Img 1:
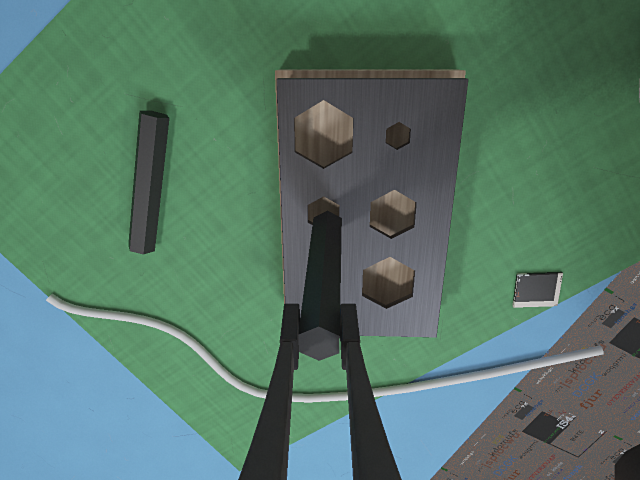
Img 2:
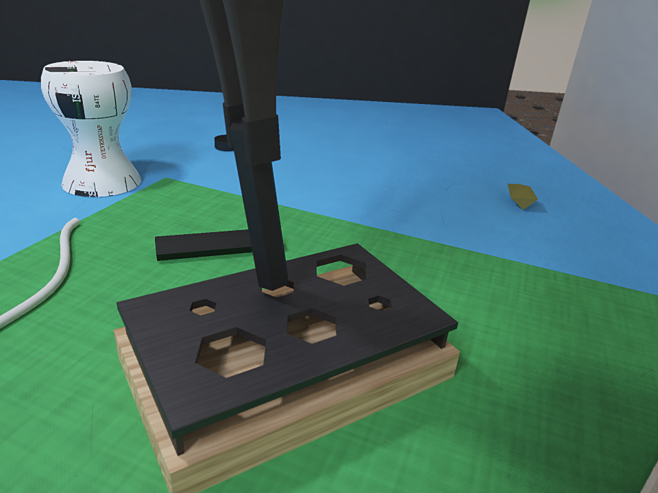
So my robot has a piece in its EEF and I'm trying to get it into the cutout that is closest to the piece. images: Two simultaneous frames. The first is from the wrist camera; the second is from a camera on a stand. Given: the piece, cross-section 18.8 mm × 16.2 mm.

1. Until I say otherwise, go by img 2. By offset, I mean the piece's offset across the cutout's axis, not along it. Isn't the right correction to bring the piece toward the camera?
No

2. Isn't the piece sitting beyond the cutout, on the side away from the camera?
No

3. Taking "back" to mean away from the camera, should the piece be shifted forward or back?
back

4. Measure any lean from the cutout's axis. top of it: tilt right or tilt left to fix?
right

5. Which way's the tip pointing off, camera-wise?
Away from the camera.

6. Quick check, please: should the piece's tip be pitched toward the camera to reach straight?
Yes

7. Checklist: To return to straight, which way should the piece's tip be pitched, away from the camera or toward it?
The tip should be pitched 3.6° toward the camera.

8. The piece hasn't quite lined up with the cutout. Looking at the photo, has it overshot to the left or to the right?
It has overshot to the left.

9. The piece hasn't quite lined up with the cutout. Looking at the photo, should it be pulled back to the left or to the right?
It should be pulled back to the right.

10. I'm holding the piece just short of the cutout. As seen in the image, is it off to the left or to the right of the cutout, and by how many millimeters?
To the left, 2 mm
